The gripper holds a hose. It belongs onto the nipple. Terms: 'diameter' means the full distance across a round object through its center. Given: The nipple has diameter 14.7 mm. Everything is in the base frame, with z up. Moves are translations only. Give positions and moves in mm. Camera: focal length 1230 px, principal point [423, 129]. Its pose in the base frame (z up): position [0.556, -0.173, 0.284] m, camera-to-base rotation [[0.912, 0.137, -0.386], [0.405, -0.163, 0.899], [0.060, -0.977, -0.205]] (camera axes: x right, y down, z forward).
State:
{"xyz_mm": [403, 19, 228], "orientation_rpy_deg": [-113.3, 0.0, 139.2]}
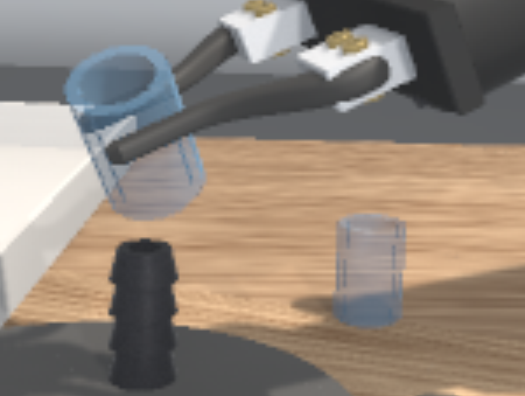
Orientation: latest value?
[-113.3, 0.0, 139.2]
